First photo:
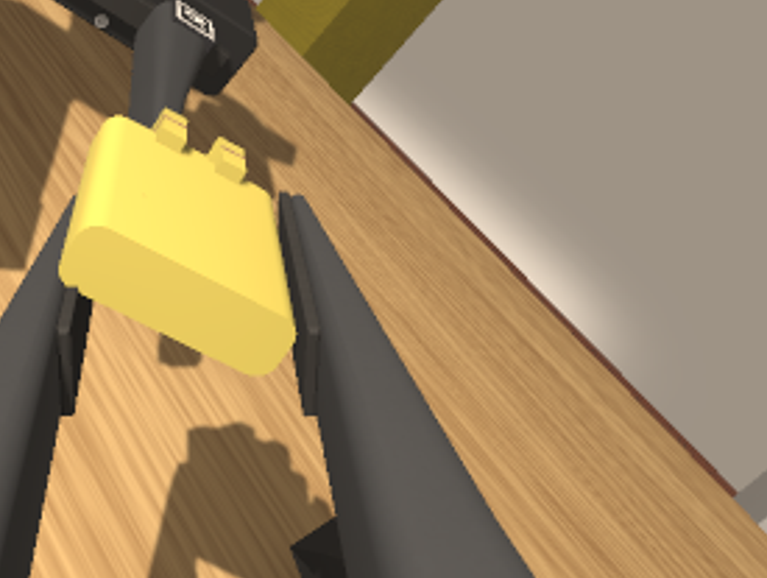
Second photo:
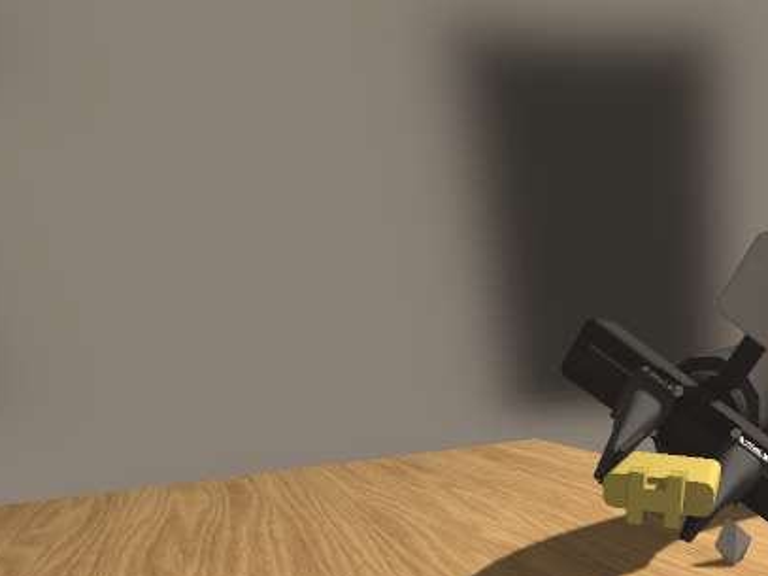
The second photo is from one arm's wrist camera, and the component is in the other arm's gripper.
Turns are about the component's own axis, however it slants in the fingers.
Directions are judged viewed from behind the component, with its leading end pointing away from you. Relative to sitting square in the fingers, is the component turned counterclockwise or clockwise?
Clockwise
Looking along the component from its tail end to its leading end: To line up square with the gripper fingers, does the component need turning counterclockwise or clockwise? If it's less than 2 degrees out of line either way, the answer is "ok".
Counterclockwise
